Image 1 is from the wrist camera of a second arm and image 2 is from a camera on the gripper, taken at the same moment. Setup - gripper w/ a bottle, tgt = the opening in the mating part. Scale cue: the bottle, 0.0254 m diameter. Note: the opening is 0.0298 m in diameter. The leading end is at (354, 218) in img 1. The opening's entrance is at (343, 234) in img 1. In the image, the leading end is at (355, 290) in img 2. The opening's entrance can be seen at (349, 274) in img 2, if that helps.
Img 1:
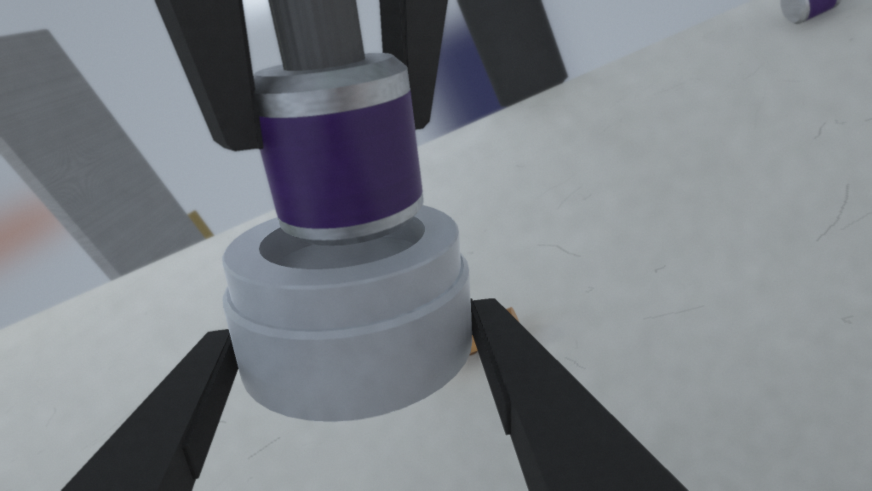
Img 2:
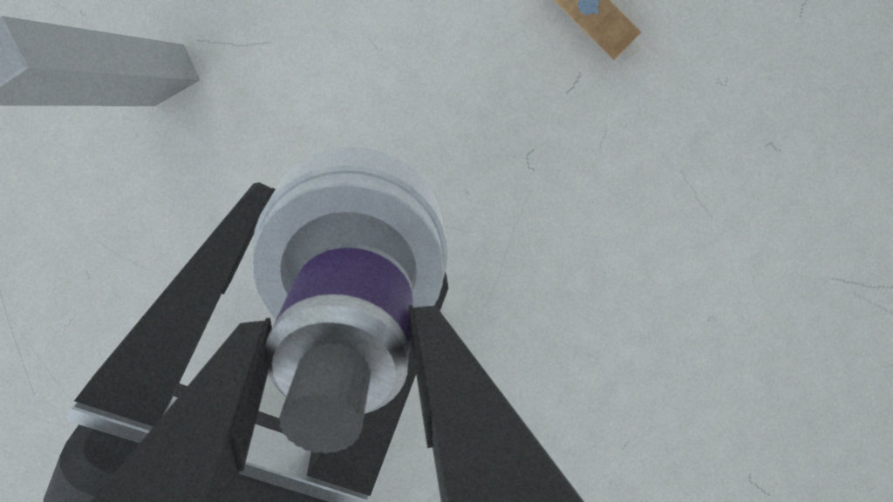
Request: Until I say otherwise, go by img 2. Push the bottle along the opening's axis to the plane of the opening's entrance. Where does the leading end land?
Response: (356, 283)

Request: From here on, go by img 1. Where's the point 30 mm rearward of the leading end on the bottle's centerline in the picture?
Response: (319, 38)

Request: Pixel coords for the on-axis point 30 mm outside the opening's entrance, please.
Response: (318, 60)

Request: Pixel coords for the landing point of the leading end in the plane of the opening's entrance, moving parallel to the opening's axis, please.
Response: (356, 235)

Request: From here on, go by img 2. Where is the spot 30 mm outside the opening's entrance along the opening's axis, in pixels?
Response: (336, 358)

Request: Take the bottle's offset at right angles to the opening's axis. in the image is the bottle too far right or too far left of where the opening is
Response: too far right

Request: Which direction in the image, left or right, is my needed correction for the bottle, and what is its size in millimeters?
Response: Left, 1.8 mm

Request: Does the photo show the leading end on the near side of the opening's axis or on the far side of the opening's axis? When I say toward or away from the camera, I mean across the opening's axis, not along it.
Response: far side

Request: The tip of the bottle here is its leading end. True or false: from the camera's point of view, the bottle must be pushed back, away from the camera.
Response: False

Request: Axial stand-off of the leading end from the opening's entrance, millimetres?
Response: 3.3 mm

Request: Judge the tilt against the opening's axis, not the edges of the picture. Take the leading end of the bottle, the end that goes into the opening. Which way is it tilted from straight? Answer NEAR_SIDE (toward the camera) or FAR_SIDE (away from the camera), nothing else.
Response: NEAR_SIDE

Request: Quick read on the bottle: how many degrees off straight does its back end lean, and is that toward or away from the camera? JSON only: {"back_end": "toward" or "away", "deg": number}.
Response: {"back_end": "away", "deg": 3}

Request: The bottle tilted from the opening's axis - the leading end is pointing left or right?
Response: right

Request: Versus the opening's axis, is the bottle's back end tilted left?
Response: yes

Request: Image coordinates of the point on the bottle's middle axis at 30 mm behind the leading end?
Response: (330, 386)

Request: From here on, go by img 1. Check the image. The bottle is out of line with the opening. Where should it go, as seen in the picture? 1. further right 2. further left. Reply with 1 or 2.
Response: 2

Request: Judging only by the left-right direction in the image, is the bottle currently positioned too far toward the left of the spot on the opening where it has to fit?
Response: No
